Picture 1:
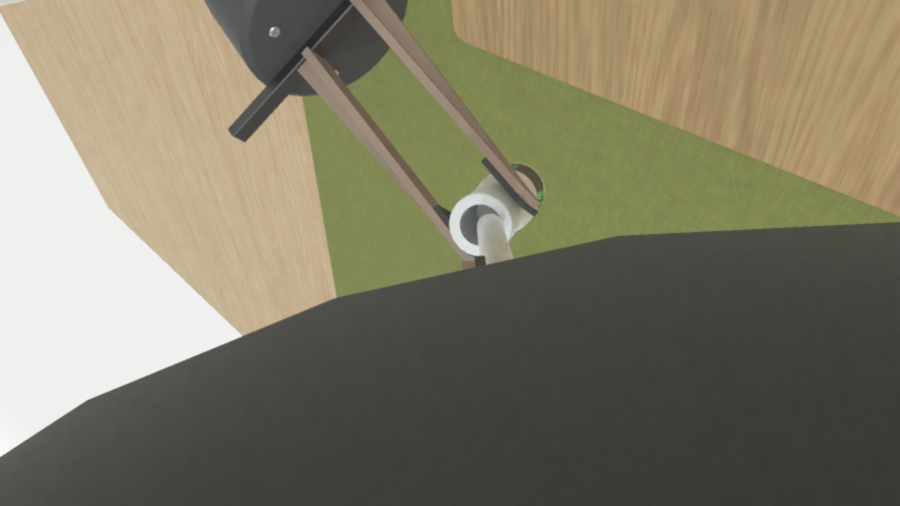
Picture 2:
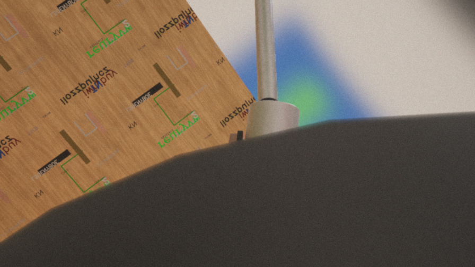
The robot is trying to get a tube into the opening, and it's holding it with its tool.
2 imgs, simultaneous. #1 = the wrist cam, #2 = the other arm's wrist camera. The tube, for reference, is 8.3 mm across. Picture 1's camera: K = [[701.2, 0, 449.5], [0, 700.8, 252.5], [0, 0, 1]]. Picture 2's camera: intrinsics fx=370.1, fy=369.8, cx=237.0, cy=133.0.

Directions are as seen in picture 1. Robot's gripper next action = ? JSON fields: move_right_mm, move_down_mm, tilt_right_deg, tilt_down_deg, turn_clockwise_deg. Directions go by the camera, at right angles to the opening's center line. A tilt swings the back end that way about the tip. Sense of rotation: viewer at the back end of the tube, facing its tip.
{"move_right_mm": -3.7, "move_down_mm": 0.3, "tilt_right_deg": -12, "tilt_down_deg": -1, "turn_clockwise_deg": 0}
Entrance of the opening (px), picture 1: (480, 225)
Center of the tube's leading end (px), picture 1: (490, 226)
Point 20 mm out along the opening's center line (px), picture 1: (468, 236)
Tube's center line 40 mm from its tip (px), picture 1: (496, 256)
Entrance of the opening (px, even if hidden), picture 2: (274, 108)
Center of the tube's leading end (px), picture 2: (267, 102)
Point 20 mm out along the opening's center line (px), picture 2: (279, 64)
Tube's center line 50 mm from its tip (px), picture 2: (263, 8)
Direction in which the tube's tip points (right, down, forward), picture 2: [0.01, 0.92, -0.40]
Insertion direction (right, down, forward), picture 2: [-0.13, 0.96, -0.24]
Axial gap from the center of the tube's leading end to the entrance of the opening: 3.4 mm
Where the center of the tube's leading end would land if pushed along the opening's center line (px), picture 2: (267, 109)
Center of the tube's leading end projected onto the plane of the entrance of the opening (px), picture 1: (491, 224)
